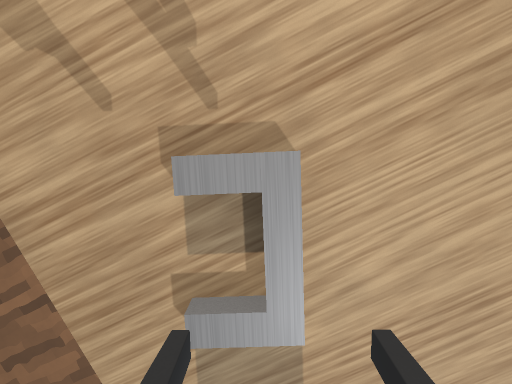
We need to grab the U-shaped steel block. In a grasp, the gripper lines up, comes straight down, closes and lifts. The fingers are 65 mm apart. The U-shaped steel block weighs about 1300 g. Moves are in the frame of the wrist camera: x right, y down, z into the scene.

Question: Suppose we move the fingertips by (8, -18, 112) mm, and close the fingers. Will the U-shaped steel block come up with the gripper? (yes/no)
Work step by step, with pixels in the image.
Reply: Open fingertips: (235, 241) and (321, 240)
Their height above the table: 4 mm
Way in: clear.
The fingers overlap it by 21 mm from their tips.
Width at the pads: 26 mm
Once gripped, the pads press on it head-on.
Weight: about 1300 g
Center of mass: (255, 248), 20 mm horizontally from the middle of where it's gripped
The pads can hold that.
Answer: yes
